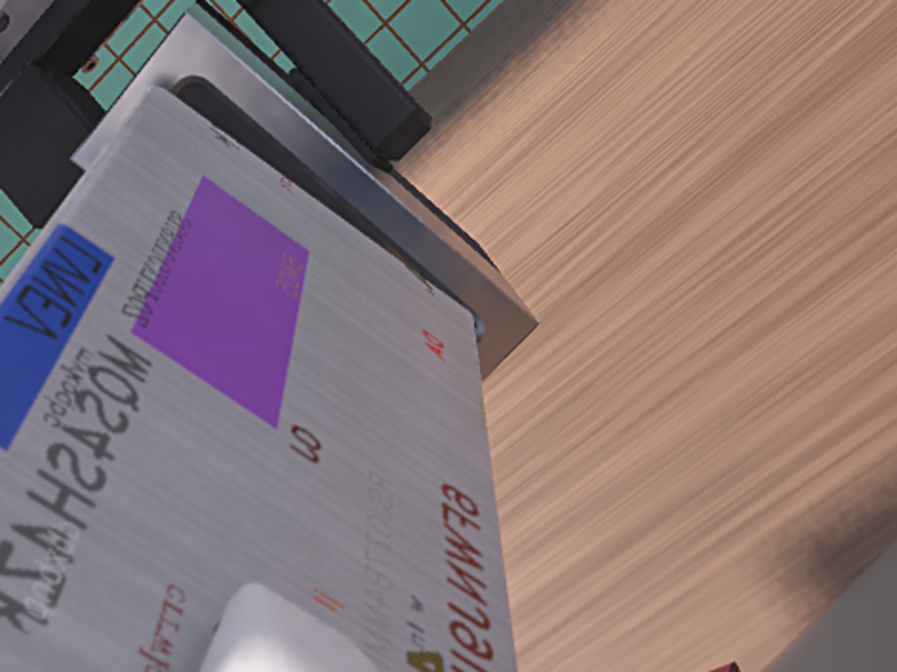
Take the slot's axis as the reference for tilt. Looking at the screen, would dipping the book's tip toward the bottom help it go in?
Yes

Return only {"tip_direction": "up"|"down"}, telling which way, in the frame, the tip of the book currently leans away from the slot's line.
{"tip_direction": "up"}

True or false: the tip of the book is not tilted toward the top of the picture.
False

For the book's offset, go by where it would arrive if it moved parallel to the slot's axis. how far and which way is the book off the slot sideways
3.3 mm left

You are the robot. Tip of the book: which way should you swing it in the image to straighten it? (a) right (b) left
b

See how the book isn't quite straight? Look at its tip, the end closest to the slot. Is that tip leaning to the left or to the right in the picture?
Right

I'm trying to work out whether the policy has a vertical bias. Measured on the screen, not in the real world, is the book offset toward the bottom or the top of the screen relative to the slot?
Top

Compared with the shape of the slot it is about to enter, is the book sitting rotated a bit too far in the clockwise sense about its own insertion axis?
No

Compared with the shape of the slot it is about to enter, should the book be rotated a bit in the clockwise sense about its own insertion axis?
Yes

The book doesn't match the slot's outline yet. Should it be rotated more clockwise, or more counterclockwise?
It should be rotated more clockwise.
